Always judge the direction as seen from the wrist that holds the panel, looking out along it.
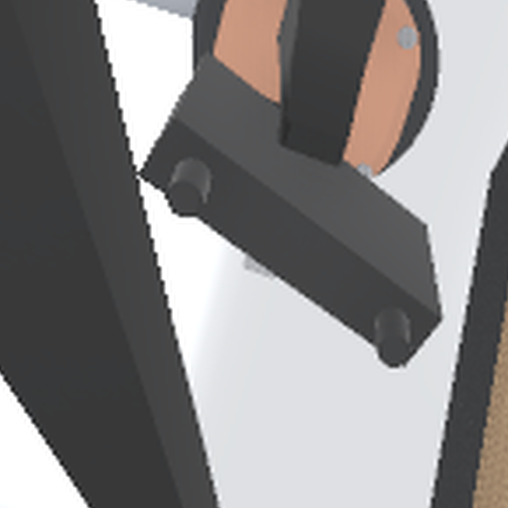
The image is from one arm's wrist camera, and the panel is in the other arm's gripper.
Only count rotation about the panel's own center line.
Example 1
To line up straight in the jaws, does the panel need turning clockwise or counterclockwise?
Clockwise
